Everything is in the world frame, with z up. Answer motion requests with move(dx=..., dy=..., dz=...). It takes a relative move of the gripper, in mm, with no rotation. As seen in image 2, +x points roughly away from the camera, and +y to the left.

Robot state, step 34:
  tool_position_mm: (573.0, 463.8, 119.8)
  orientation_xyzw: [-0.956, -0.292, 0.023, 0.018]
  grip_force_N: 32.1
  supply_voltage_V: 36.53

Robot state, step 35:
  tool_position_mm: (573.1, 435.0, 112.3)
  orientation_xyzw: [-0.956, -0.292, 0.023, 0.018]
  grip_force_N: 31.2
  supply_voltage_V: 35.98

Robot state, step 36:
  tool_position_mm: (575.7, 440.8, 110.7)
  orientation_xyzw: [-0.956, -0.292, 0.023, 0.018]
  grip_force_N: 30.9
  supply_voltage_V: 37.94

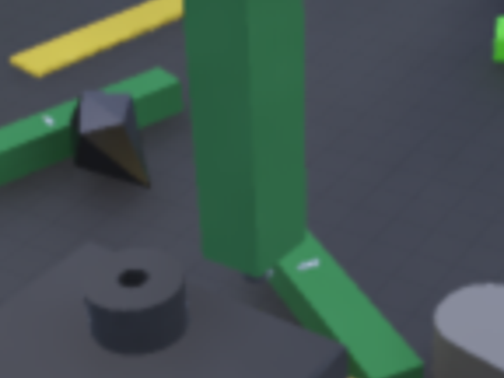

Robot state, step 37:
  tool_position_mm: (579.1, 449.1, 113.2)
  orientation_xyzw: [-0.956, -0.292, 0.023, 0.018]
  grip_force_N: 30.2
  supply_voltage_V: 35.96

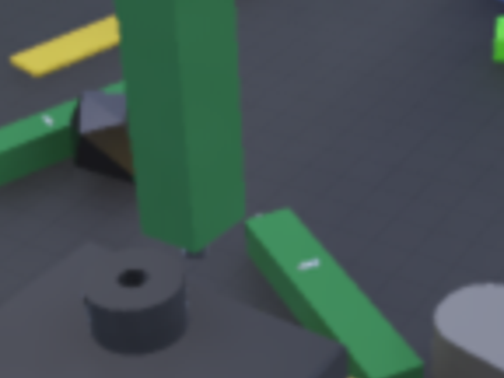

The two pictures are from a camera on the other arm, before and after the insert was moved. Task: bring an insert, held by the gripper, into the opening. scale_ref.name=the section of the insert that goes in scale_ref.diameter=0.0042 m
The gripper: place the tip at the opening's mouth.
move(dx=3.6, dy=10.1, dz=-6.4)
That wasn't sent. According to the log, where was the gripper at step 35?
(573.1, 435.0, 112.3)
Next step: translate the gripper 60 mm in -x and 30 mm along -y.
move(dx=-60.0, dy=-30.0, dz=0.0)
